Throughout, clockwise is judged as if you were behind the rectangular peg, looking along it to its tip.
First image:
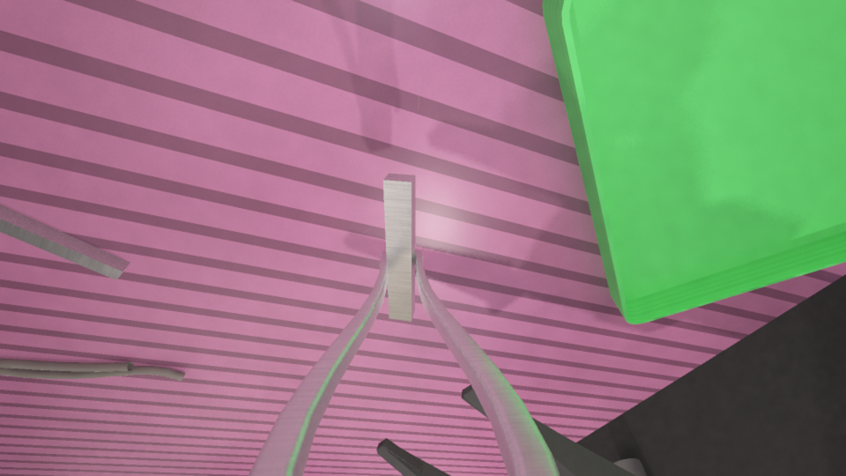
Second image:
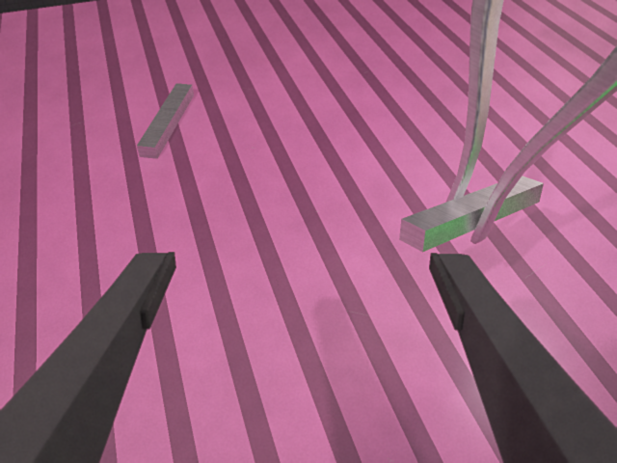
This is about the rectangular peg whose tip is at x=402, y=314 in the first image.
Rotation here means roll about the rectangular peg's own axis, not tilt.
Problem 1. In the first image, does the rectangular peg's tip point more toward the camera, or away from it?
Away
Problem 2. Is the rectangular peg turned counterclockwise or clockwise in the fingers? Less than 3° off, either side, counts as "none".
Clockwise
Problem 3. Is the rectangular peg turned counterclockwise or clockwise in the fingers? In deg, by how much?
14° clockwise
